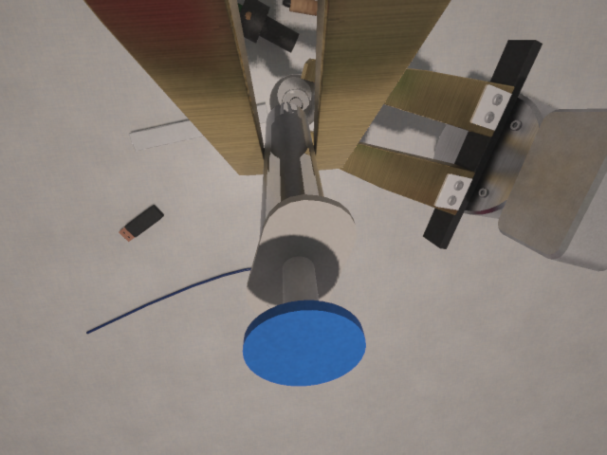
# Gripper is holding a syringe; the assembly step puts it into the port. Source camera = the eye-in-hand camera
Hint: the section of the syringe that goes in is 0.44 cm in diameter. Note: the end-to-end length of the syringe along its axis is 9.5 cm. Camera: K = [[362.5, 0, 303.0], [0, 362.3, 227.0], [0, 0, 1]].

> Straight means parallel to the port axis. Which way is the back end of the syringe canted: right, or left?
It's canted right.
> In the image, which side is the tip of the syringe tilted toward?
Left
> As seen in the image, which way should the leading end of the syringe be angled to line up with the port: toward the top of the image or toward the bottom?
bottom
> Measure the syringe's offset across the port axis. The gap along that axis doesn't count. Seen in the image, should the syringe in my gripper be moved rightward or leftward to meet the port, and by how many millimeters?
Rightward, 3.5 mm
